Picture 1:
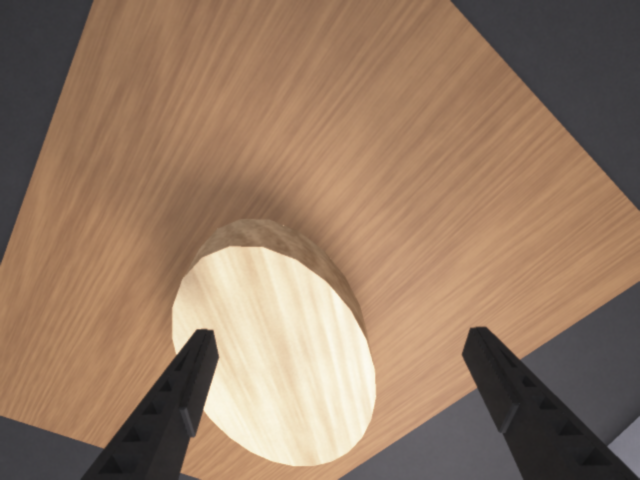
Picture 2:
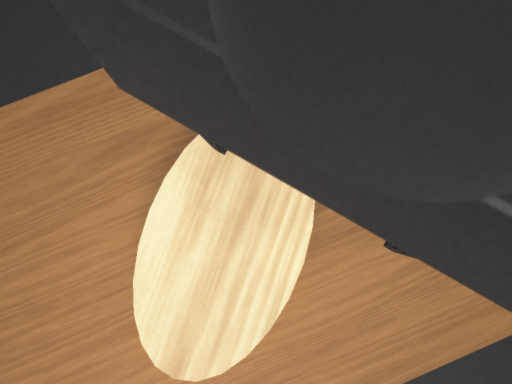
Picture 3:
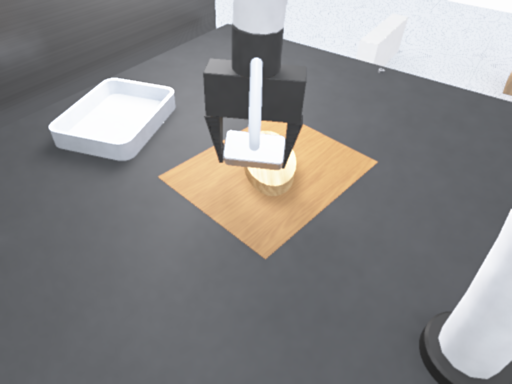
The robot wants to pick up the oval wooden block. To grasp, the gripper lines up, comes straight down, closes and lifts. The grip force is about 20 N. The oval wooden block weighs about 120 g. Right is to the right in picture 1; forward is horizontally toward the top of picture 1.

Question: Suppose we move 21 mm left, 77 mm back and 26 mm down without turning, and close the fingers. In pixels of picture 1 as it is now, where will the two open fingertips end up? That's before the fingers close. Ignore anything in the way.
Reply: (211, 408) and (376, 406)

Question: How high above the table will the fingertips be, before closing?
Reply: 10 mm

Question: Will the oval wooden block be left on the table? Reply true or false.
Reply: false
